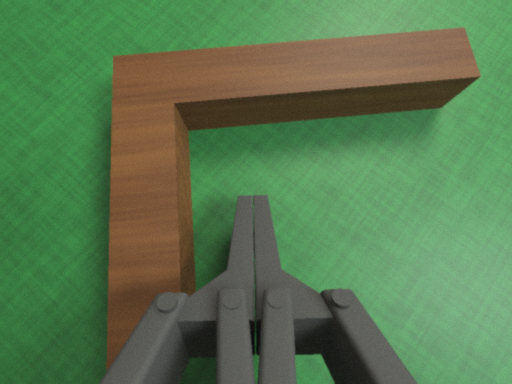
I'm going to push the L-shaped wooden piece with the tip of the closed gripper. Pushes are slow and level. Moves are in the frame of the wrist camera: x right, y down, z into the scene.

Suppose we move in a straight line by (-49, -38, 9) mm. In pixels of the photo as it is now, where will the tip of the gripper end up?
(136, 122)

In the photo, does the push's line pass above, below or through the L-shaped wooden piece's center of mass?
Below it

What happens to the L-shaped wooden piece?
It slides, and turns clockwise by about 30° (seen from above).

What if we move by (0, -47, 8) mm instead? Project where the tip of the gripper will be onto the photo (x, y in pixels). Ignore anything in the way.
(253, 99)
